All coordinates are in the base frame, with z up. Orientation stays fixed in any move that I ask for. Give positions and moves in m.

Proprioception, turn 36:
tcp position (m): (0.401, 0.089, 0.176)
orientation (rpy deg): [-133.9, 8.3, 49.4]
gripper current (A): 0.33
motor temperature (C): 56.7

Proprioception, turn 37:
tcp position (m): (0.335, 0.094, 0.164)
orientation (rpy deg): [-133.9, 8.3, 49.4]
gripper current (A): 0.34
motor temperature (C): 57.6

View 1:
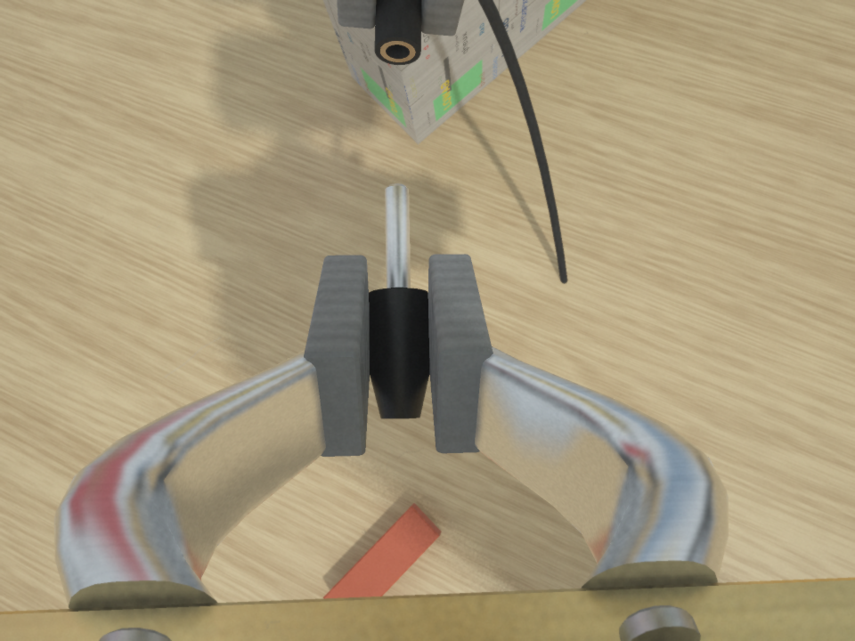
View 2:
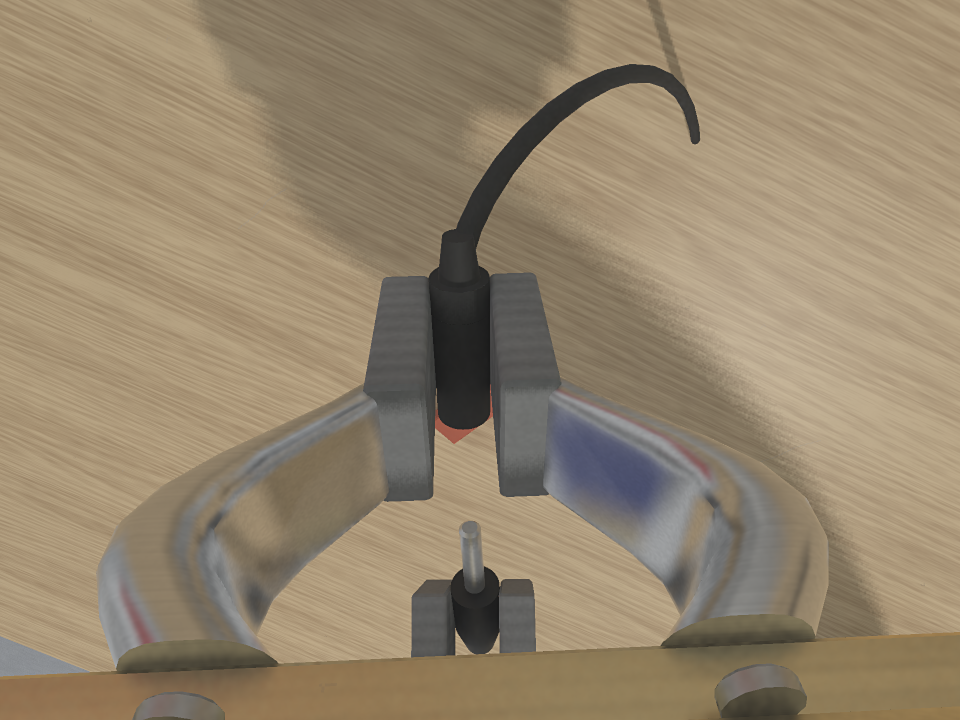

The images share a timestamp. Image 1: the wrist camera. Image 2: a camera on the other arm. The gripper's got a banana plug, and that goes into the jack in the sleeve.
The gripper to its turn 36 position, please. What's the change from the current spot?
(0.066, -0.005, 0.012)
